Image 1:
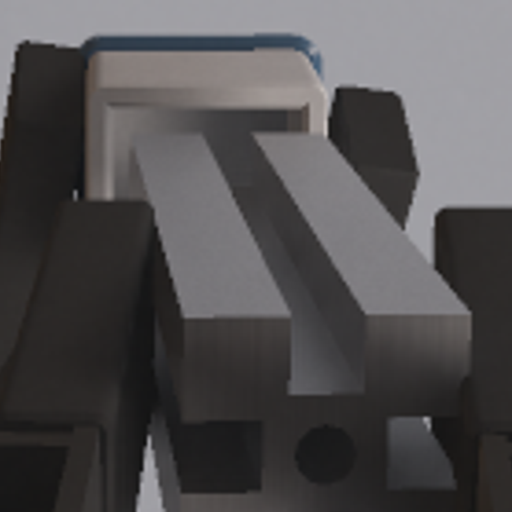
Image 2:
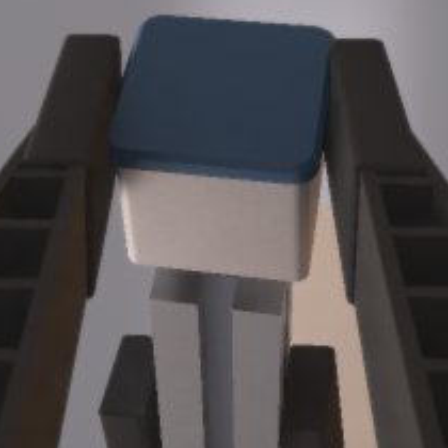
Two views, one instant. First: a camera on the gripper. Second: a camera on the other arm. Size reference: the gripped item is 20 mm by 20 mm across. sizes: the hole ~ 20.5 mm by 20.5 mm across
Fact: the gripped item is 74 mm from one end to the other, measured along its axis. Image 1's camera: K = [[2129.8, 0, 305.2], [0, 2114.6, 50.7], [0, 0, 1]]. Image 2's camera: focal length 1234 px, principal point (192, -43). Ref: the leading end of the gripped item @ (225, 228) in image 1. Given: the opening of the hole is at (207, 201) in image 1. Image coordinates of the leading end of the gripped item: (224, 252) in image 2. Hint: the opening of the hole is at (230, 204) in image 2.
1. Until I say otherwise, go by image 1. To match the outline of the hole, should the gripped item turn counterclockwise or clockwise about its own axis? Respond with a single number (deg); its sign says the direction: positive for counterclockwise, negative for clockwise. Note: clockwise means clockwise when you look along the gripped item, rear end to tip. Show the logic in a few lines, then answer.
Across its tip, its midline runs from (128, 228) to (321, 227)
Matched to the hole, that would run from (128, 229) to (321, 226)
So it's rolled about 1° clockwise
=> 1
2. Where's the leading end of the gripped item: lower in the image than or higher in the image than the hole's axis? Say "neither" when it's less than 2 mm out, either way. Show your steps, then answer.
Tip at (225, 228), hole at (207, 201)
Gap along the axis ≈ 11.1 mm
Pushed straight in, it lands at (219, 202)
Its miss has a component of 1.4 px down in the image
Scale that way ≈ 8.89 px/mm
Offset = 1.4 / 8.89 = 0.2 mm
=> neither
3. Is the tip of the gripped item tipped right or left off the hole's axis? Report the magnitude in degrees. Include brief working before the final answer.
Tip at (225, 228)
50 mm back along its center line: (284, 360)
If it were straight, that would be at (260, 384)
The difference has a component of 23.6 px right
At about 12.39 px/mm, that's 23.6 / 12.39 = 1.9 mm
Its rear end leans asin(1.9 / 50) = 2° that way, so its tip points left
=> 2 degrees left
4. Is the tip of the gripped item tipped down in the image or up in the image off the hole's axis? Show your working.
Tip at (225, 228)
50 mm back along its center line: (284, 360)
If it were straight, that would be at (260, 384)
The difference has a component of 23.0 px up in the image
At about 11.82 px/mm, that's 23.0 / 11.82 = 1.9 mm
Its rear end leans asin(1.9 / 50) = 2° that way, so its tip points down in the image
=> Down
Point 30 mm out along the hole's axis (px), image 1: (222, 277)
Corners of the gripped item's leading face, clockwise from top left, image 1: (129, 133), (323, 133), (319, 320), (127, 322)
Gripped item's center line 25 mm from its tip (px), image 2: (226, 344)
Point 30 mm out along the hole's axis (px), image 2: (237, 327)
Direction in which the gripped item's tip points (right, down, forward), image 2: [-0.03, -0.77, -0.64]
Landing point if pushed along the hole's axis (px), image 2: (221, 204)
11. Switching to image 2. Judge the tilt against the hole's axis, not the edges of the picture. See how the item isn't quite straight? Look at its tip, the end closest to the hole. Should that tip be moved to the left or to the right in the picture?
Left
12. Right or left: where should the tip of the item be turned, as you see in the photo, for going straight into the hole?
left
